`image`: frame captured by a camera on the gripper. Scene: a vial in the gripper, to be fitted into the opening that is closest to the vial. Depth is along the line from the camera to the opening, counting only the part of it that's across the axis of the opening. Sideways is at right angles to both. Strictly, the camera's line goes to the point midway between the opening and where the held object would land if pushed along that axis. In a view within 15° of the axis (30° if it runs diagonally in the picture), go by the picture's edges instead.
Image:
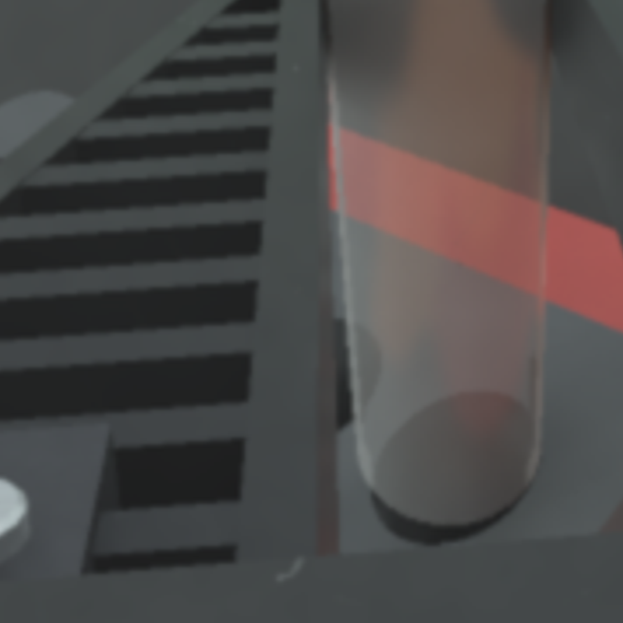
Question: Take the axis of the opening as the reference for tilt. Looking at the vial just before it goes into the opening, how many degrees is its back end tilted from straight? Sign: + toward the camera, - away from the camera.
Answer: +13°
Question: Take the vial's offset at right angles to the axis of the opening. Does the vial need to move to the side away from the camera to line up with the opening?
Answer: Yes
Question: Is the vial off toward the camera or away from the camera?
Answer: toward the camera
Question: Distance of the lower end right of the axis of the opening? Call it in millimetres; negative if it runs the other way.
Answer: 0.3
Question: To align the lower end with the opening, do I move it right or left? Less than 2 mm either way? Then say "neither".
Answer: neither
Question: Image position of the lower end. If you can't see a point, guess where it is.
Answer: [449, 449]
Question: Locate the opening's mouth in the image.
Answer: [455, 465]
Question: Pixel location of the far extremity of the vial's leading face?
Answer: [417, 387]
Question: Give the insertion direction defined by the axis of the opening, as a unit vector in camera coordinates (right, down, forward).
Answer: [0.38, 0.75, 0.55]
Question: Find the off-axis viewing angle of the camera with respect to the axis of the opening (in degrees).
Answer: 44
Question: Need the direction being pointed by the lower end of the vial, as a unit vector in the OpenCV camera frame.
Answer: [0.02, 0.76, 0.65]
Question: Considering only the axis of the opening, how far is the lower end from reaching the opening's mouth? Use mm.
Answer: 4.9 mm
